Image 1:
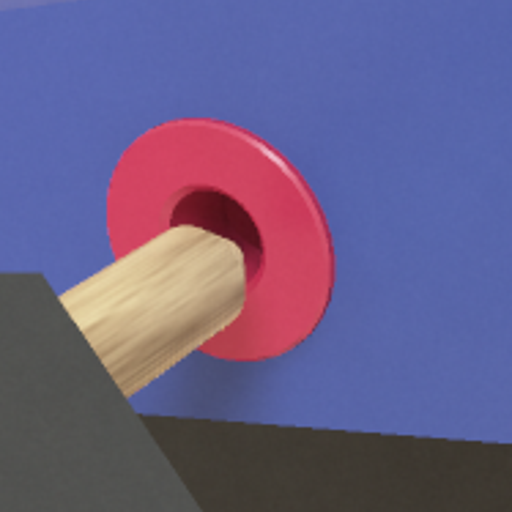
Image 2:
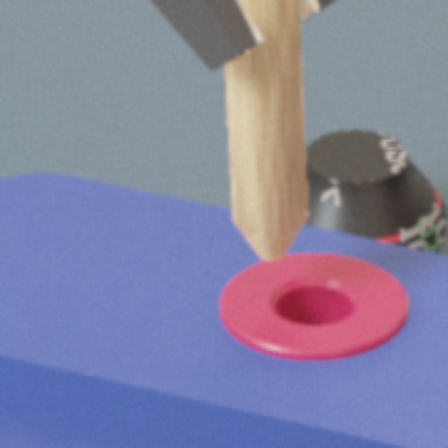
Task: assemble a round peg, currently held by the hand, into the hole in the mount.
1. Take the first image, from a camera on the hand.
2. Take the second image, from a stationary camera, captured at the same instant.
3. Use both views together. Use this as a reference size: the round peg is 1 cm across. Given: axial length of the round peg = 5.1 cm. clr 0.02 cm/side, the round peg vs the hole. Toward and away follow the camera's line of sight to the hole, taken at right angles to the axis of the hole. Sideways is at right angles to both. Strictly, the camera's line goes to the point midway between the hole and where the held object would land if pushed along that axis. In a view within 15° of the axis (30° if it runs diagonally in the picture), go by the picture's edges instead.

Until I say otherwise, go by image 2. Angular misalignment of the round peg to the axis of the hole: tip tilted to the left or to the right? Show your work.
Tip at (272, 254)
30 mm back along its center line: (263, 57)
If it were straight, that would be at (271, 56)
The difference has a component of 8.0 px to the left
At about 7.75 px/mm, that's 8.0 / 7.75 = 1.0 mm
Its back end leans asin(1.0 / 30) = 2° that way, so its tip points to the right
Final answer: Right
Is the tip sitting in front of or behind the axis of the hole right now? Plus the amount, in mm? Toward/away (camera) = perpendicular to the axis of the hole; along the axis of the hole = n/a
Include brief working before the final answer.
Image 2: tip at (272, 254), hole at (314, 301)
Image 1: tip at (227, 257), hole at (210, 242)
Let g be the gap along the axis, d the offset away from image 2's camera, and s the offset to the right in image 2
s ≈ -5.6 mm
In image 2 it looks 6.3 mm out along the axis: 0.84 g + 0.54 d = 6.3
In image 1 it looks 2.0 mm across the axis (down is positive): 1.0 d - 0.07 s = 2.0
Solving: g = 6.5 mm, d = 1.6 mm
Final answer: 1.6 mm behind
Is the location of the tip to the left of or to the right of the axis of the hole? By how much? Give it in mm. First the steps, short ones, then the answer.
Tip at (272, 254), hole at (314, 301)
Gap along the axis ≈ 6.4 mm
Pushed straight in, it lands at (272, 295)
Its miss has a component of 41.8 px to the left
Scale that way ≈ 7.49 px/mm
Offset = 41.8 / 7.49 = 5.6 mm
Final answer: 5.6 mm left
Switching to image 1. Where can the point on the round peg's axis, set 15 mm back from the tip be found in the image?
(145, 311)
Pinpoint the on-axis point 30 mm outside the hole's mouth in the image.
(36, 355)
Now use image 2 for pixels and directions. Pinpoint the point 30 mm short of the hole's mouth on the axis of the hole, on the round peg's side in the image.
(314, 106)
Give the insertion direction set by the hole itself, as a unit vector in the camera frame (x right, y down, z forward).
[-0.02, 0.83, 0.56]
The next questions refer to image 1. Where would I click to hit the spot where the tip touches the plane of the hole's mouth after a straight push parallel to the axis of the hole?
(259, 235)
